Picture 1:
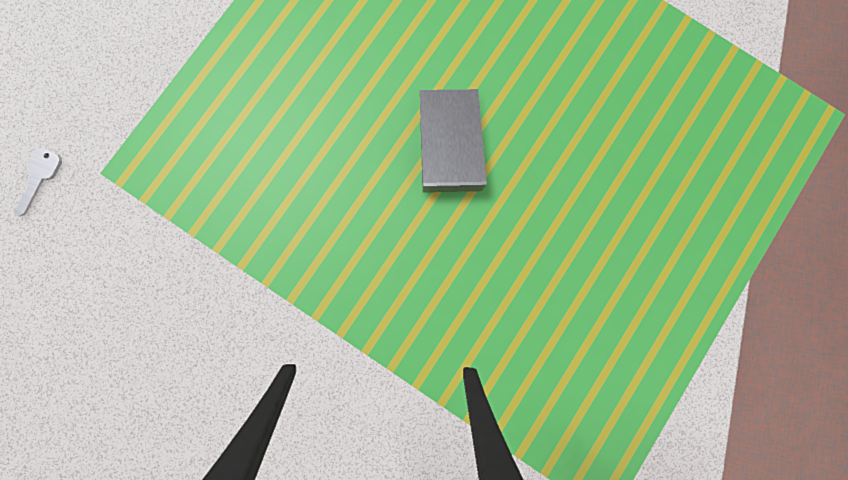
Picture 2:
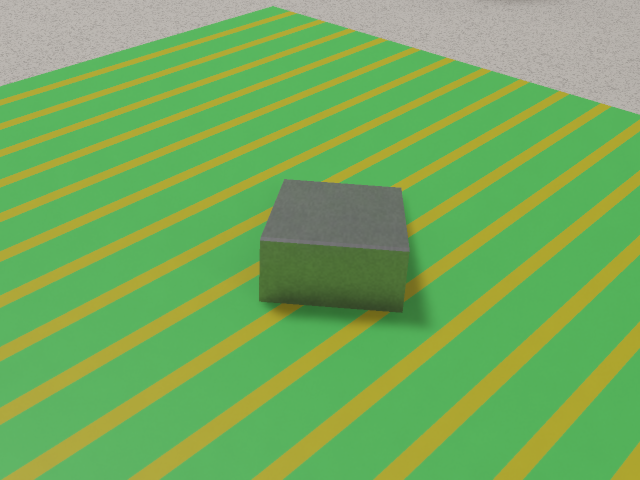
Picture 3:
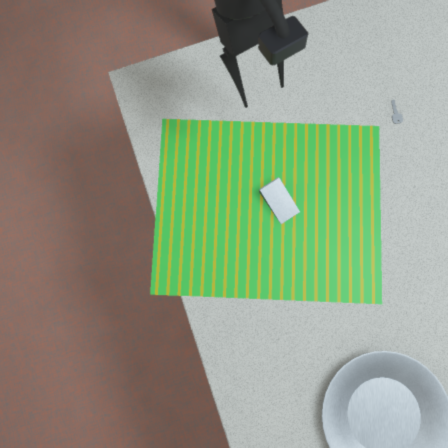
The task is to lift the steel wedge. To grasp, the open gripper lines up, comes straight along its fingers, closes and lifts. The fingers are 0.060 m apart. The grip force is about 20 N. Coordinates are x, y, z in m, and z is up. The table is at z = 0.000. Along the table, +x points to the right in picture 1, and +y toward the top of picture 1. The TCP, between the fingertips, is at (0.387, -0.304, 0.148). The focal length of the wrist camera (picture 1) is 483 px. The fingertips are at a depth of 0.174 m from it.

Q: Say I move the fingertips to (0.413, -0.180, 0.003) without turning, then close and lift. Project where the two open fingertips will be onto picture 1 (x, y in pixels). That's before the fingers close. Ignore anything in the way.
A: (388, 150) and (475, 153)

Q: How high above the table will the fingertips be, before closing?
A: 0.003 m

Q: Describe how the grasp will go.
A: A finger hits the steel wedge on the way in.

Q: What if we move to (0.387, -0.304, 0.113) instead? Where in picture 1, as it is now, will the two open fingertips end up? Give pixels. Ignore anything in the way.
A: (315, 355) and (454, 358)

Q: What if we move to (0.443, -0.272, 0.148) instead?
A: (449, 280) and (610, 283)
